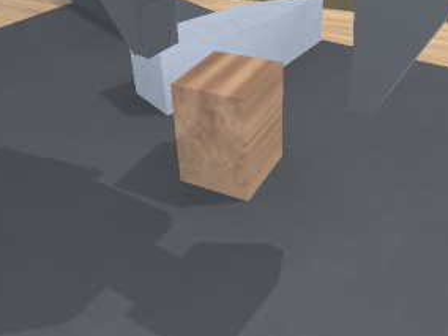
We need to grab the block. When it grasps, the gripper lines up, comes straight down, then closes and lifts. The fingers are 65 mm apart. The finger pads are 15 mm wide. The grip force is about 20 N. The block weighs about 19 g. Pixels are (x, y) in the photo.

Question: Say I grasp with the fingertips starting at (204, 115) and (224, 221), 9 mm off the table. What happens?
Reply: It's held firmly, and lifts cleanly.
